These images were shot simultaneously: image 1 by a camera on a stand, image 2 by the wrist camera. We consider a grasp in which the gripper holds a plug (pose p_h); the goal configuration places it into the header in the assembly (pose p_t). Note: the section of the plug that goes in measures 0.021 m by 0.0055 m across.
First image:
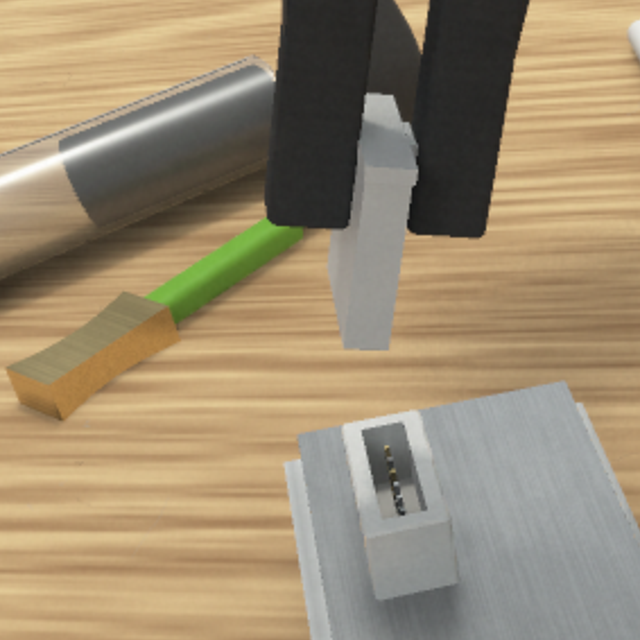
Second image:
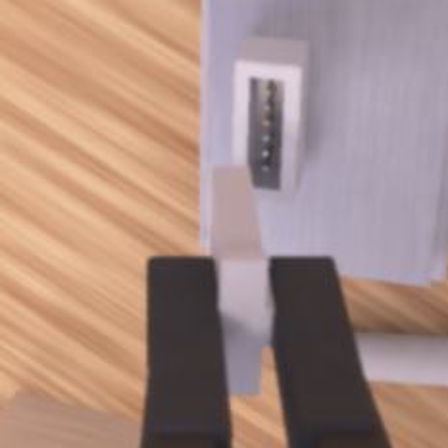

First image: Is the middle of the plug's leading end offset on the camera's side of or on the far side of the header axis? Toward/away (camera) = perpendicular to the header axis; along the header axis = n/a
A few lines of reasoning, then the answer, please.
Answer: The first image: leading end at [356, 309], header at [393, 468]
The second image: leading end at [228, 225], header at [265, 135]
Let g be the gap along the axis, d the offset away from the first image's camera, and s the offset to the right in the first image
s ≈ -1.2 mm
In the first image it looks 20.5 mm out along the axis: 0.82 g + 0.58 d = 20.5
In the second image it looks 14.7 mm out along the axis: 0.5 g - 0.85 d - 0.18 s = 14.7
Solving: g = 26.2 mm, d = -1.6 mm
Final answer: Camera's side
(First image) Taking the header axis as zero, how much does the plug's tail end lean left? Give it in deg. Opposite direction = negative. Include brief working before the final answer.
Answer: Leading end at [356, 309]
20 mm back along its center line: [375, 164]
If it were straight, that would be at [331, 166]
The difference has a component of 43.6 px right
At about 8.38 px/mm, that's 43.6 / 8.38 = 5.2 mm
Its tail end leans asin(5.2 / 20) = 15° that way, so its leading end points left
Final answer: -15
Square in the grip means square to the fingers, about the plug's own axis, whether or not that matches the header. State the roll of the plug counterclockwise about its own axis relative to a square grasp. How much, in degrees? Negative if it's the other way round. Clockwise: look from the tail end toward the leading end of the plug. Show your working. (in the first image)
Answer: Across its leading end, its midline runs from [334, 308] to [377, 310]
Square in the fingers, that would run from [334, 308] to [377, 310]
So it's rolled about 0°
Final answer: 0
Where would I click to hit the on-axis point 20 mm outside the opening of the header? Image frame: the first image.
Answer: [371, 343]
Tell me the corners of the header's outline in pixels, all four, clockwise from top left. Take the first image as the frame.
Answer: [360, 429], [403, 421], [427, 510], [381, 519]
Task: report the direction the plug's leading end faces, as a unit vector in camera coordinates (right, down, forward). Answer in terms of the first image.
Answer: [-0.18, 0.87, 0.46]
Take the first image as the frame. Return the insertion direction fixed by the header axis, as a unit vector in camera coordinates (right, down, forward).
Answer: [0.08, 0.85, 0.52]
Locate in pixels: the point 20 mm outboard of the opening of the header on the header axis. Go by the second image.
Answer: [244, 195]
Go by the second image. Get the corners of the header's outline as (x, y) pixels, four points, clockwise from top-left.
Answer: [249, 76], [285, 80], [280, 191], [246, 186]
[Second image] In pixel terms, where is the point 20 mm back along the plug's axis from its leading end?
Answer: [238, 308]
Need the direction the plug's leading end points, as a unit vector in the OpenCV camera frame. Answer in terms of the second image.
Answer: [0.00, -0.43, 0.90]
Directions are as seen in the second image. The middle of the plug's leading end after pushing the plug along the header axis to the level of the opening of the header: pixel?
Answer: [257, 142]
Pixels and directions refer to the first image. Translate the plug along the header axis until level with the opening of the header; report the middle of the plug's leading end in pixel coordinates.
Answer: [385, 476]
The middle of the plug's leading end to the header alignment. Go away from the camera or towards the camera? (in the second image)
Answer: Towards
